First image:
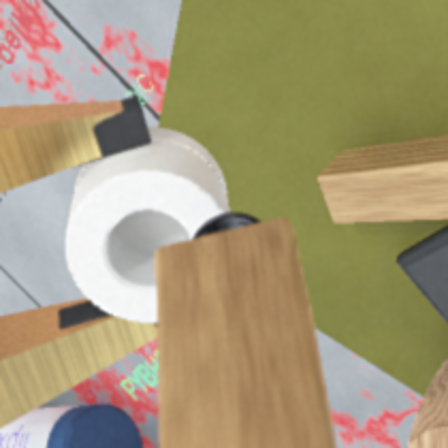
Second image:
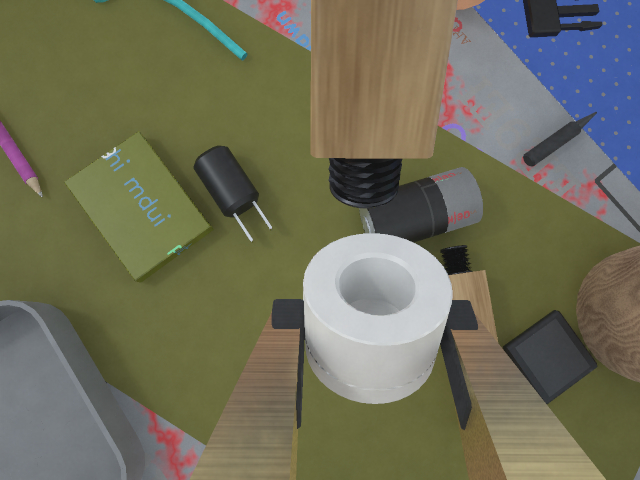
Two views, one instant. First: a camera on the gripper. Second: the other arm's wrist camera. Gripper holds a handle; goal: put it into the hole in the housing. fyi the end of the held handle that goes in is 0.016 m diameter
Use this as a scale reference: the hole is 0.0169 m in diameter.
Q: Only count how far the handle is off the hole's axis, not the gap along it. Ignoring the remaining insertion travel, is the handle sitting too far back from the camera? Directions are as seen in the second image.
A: Yes.
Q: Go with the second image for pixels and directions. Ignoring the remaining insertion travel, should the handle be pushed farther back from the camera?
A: No.
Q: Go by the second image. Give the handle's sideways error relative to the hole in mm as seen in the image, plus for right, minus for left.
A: -5 mm
